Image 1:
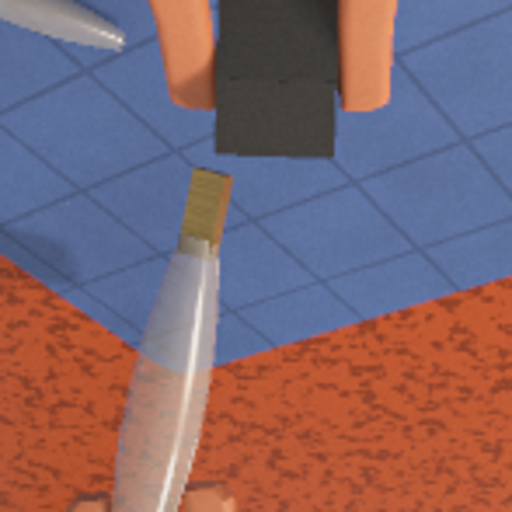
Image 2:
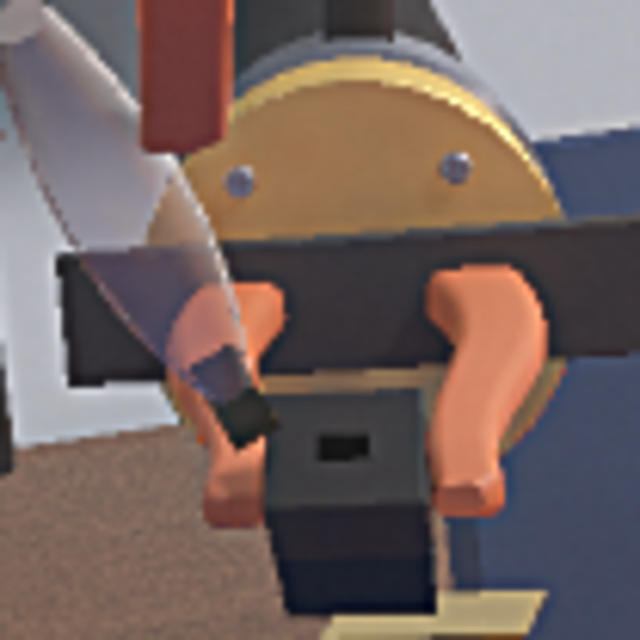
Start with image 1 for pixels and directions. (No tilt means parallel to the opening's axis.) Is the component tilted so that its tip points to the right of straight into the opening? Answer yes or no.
yes

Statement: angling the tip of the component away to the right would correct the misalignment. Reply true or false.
false

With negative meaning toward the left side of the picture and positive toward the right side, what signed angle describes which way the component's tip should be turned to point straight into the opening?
-10.3°

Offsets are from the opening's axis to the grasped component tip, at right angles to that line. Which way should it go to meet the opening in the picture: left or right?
Right

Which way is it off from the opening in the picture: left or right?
Left

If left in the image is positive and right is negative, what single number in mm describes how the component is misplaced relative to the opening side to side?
+8.8 mm
